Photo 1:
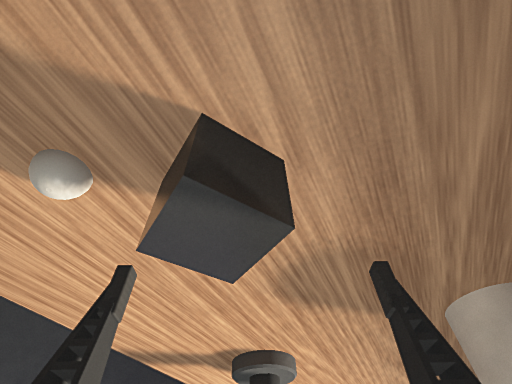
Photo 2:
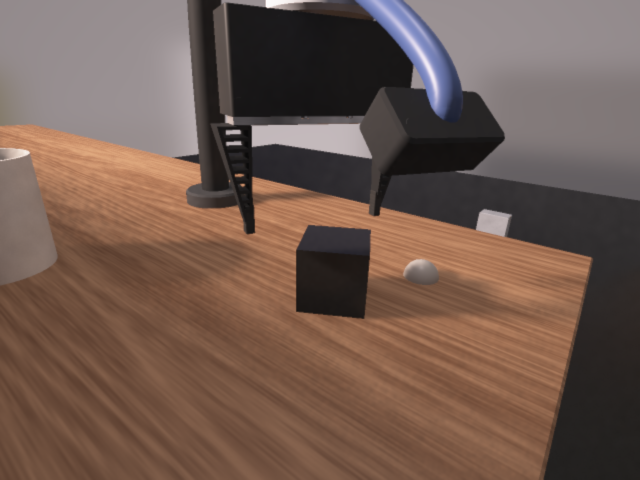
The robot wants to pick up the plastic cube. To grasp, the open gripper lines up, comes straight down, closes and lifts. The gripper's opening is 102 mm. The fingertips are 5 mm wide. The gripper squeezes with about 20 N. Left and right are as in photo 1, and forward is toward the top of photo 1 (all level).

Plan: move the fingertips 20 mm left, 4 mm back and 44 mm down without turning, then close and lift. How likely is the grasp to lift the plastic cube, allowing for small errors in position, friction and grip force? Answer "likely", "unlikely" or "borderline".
likely
